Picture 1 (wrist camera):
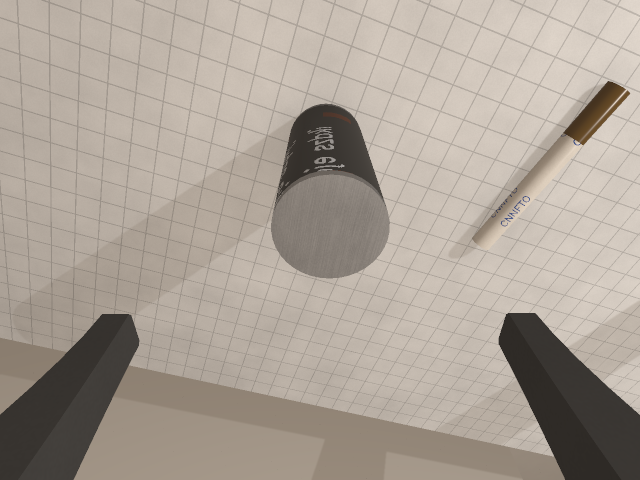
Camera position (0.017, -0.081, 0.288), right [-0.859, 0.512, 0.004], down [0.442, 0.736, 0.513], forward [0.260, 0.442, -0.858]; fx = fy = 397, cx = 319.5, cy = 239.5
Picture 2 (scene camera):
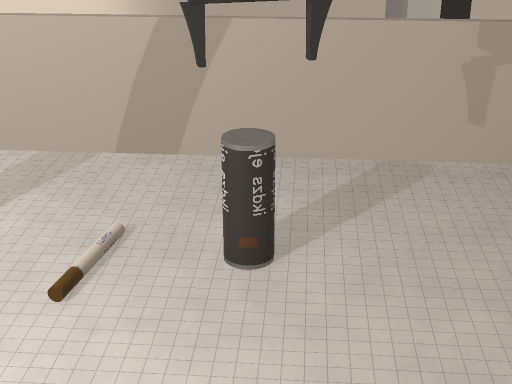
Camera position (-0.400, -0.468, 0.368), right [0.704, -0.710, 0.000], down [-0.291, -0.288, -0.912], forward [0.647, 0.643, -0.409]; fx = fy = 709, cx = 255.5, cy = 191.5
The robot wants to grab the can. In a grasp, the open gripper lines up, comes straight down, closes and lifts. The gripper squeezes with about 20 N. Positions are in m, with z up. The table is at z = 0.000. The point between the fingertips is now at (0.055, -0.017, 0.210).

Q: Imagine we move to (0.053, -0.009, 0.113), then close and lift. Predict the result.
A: It's held firmly, and lifts cleanly.

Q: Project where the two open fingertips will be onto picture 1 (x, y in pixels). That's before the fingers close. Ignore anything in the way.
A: (231, 195) and (432, 194)

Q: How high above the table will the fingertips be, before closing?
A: 0.113 m
